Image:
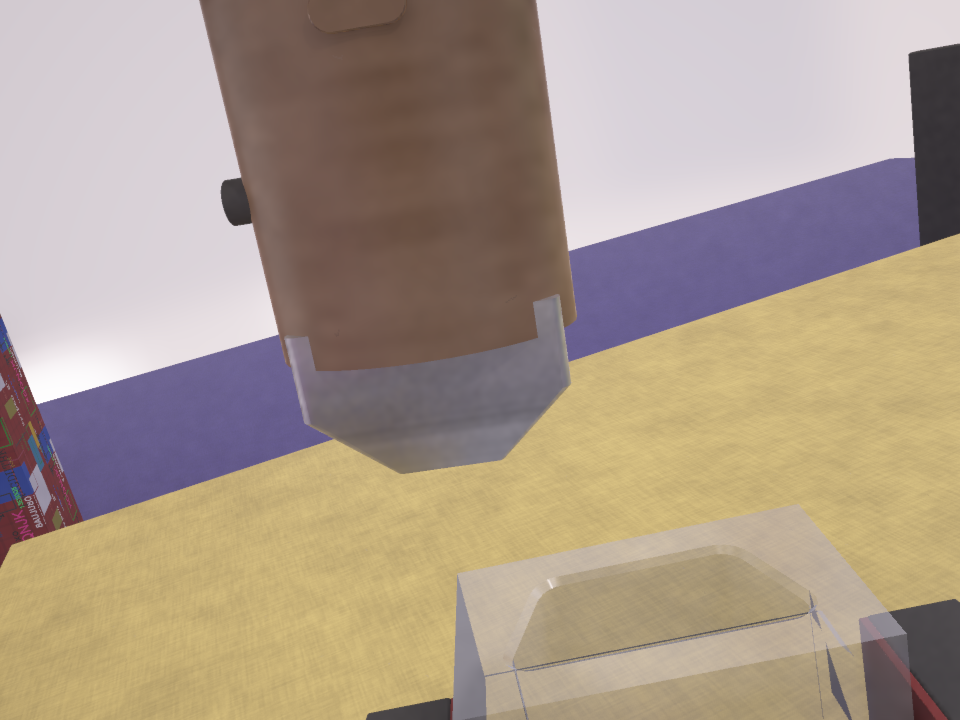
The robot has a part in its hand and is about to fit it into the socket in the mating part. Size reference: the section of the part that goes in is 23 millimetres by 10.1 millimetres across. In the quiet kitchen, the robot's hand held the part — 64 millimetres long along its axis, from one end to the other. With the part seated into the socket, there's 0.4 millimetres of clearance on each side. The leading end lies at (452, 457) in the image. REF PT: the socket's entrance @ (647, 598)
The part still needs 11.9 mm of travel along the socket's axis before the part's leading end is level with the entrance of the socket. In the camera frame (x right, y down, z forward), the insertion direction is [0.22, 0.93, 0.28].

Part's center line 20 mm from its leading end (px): (412, 242)
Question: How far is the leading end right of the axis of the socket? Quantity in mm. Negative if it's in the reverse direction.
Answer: -13.9
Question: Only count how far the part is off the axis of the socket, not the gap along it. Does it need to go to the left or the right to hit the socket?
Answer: right
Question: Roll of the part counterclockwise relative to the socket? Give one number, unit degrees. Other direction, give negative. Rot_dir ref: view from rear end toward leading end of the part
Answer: -1
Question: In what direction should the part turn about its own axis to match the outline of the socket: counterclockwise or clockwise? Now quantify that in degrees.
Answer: 1 degree counterclockwise
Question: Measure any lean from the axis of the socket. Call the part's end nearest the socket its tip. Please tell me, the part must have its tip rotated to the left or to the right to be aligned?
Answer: To the right.
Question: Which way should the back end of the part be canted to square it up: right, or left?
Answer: It should be canted left.
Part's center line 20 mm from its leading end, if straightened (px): (398, 245)
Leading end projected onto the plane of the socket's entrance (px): (480, 569)
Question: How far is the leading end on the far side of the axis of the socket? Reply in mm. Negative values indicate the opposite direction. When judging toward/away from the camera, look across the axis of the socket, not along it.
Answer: +10.2
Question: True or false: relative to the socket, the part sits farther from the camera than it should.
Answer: True
